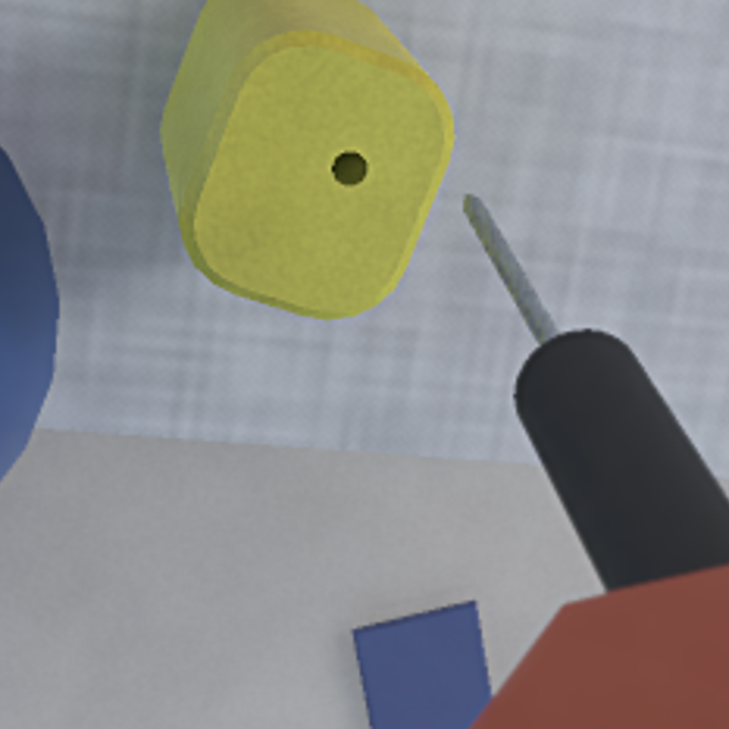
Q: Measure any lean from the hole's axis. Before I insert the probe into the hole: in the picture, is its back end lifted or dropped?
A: Dropped
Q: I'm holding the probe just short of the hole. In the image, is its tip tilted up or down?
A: Up
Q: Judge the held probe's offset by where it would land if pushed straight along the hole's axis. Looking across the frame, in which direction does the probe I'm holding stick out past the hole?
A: To the right.
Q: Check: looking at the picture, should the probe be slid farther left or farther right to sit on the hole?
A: Farther left
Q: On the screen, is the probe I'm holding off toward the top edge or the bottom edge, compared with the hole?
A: top
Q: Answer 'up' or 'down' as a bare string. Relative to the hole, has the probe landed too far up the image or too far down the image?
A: up
